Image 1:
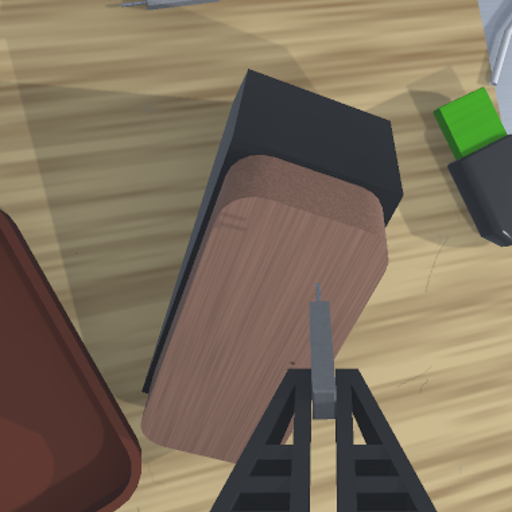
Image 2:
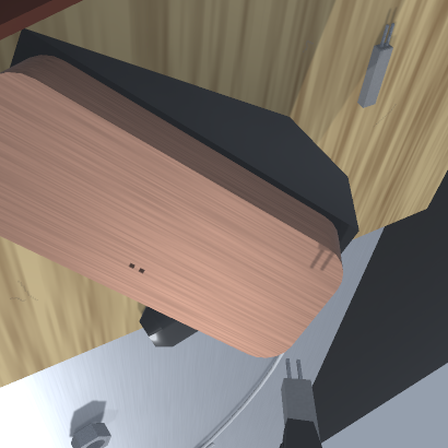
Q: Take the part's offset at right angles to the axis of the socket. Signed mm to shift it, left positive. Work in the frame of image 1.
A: 5.3 mm
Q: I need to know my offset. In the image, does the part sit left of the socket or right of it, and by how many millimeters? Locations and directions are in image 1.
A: Right of it, 5.3 mm
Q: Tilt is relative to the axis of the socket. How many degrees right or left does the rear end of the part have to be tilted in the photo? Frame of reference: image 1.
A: 2.0° left.
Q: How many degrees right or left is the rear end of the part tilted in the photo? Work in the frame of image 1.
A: 2.0° right.
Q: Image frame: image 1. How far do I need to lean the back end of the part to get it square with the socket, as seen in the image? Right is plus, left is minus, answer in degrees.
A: -2.0°
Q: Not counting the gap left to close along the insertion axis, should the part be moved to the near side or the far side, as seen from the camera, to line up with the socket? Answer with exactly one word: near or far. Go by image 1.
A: far
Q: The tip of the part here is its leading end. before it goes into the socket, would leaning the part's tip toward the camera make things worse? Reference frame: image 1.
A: no
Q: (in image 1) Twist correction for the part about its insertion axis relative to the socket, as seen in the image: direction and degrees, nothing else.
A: clockwise 21.6°
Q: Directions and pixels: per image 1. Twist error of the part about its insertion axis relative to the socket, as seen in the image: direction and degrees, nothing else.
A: counterclockwise 21.6°
